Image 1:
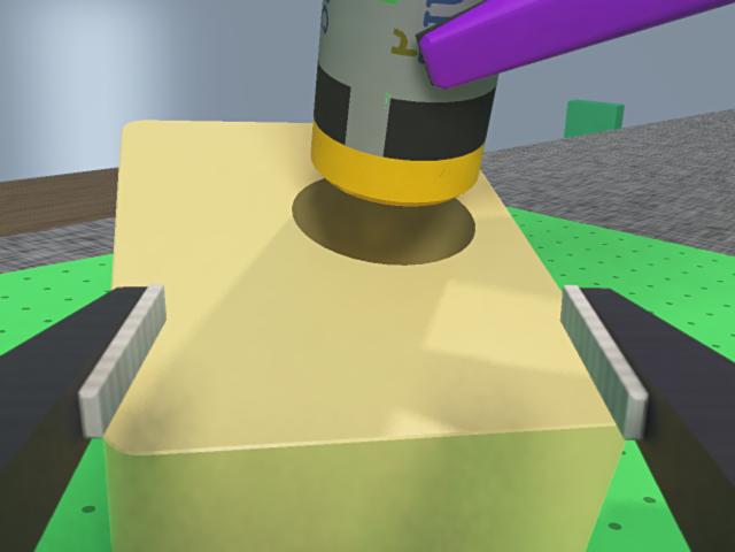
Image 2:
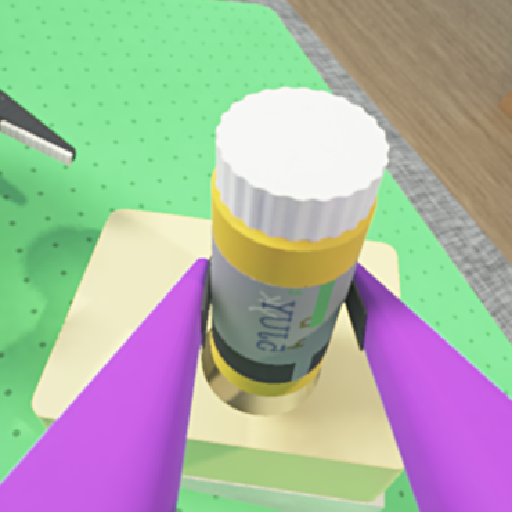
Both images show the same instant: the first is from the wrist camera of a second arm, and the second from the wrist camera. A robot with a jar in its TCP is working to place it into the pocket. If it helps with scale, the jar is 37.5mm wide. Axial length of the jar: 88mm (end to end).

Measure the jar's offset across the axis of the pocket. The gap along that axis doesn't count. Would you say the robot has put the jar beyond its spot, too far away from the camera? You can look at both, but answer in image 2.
No
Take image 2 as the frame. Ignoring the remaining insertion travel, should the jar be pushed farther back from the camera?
Yes.
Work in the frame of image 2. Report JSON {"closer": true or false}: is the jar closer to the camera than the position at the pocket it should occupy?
{"closer": true}
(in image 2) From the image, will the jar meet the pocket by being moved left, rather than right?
Yes
